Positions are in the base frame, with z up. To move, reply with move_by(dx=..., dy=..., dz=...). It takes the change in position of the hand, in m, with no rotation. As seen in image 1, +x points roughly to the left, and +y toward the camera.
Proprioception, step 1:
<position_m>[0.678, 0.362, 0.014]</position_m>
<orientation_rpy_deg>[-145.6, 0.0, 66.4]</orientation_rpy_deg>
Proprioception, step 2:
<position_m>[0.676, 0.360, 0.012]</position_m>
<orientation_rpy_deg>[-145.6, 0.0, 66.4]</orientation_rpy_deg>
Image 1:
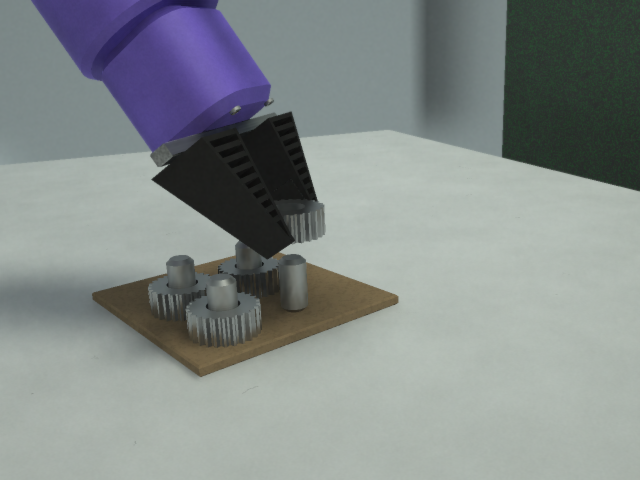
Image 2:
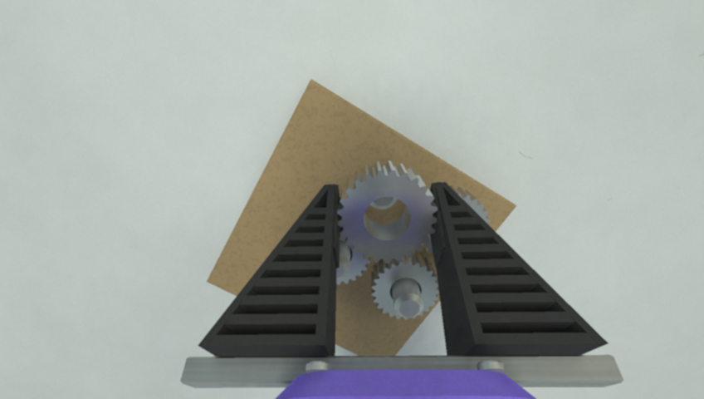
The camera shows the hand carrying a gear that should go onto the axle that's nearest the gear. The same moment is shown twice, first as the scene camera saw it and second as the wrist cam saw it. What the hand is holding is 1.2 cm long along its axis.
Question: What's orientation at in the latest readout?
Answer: [-145.6, 0.0, 66.4]

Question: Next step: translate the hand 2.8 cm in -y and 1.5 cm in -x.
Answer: move_by(dx=-0.015, dy=-0.028, dz=0.000)

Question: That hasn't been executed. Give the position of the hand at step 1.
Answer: [0.678, 0.362, 0.014]
